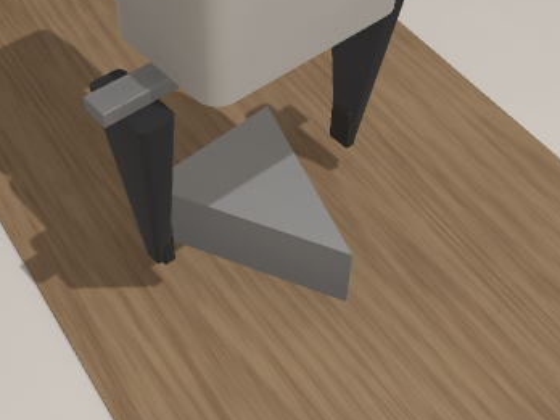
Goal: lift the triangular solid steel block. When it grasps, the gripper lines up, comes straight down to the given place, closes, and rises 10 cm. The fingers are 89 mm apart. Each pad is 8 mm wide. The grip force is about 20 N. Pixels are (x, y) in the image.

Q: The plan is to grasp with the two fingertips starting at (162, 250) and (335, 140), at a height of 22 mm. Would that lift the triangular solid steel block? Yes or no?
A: Yes
